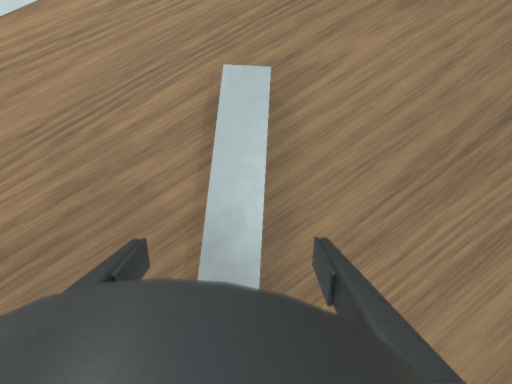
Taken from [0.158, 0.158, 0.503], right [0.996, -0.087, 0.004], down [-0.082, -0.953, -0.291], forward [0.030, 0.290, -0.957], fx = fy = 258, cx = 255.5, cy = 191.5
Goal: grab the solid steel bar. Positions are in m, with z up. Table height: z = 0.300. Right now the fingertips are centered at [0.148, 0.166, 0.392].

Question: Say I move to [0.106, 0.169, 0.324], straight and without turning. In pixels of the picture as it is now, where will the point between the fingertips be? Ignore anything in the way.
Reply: [176, 259]

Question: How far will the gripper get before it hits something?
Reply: About 0.071 m
